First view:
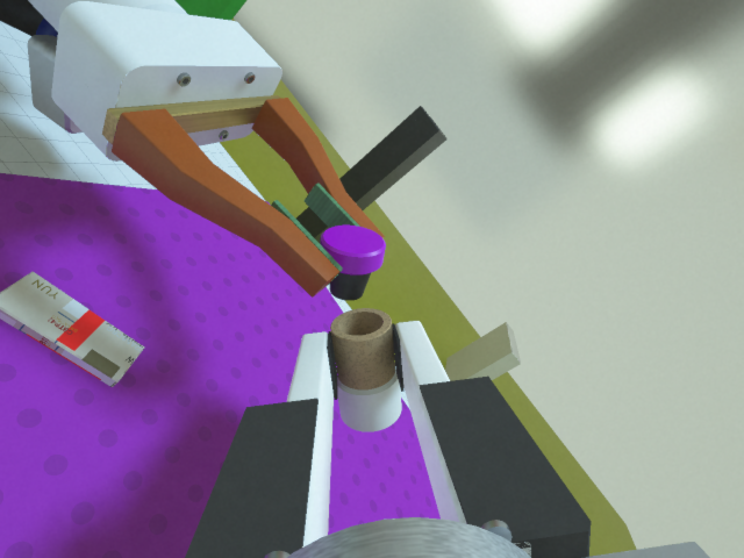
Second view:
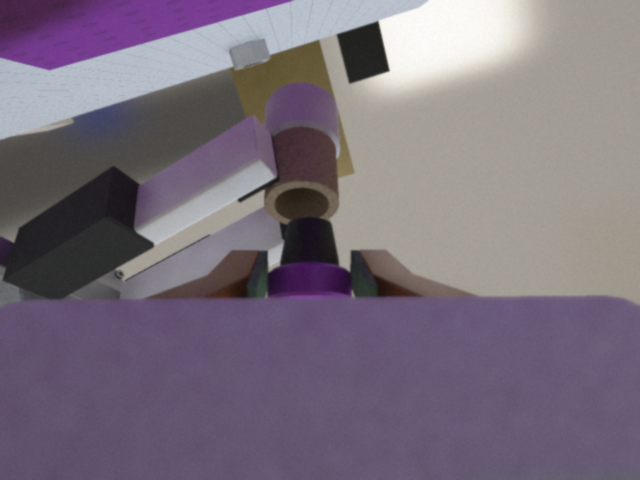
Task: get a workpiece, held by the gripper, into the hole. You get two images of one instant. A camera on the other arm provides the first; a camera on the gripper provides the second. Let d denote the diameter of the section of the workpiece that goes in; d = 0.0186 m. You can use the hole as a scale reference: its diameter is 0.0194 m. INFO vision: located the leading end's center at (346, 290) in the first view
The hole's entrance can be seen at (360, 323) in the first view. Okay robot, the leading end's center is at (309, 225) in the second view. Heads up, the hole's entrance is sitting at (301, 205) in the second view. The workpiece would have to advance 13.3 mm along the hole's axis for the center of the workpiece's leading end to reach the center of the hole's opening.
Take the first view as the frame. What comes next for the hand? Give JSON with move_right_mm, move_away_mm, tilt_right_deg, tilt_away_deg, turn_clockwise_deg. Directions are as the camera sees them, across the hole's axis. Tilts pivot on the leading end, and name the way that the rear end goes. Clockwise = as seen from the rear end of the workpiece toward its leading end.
{"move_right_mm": 4.4, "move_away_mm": -5.8, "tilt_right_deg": -13, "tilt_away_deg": 9, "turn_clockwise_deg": 0}
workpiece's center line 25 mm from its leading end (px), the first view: (353, 239)
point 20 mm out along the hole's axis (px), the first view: (356, 281)
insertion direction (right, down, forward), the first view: [0.09, 0.90, 0.42]
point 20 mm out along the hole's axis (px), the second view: (301, 253)
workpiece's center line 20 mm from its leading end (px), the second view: (309, 285)
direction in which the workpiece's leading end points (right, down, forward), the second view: [0.00, -0.95, 0.31]
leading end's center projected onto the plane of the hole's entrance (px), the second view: (309, 193)
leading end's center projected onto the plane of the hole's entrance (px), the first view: (350, 317)
